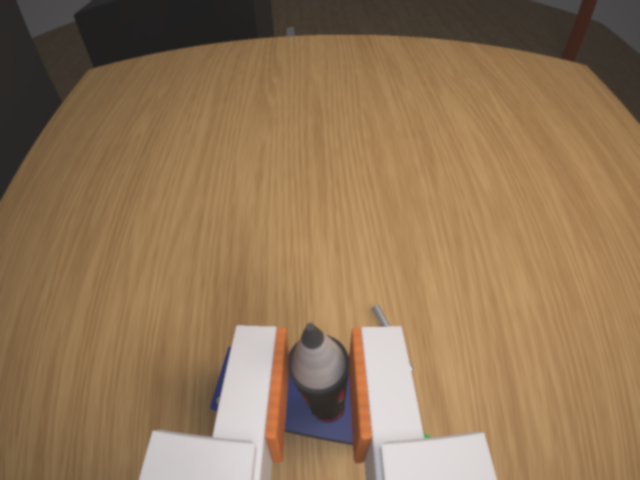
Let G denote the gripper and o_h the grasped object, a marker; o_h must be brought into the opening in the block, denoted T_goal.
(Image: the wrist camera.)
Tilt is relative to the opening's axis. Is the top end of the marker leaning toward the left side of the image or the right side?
Left side

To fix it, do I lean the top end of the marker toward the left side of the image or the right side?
Right side

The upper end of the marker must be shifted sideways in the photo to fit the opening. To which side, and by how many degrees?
Right, 2°
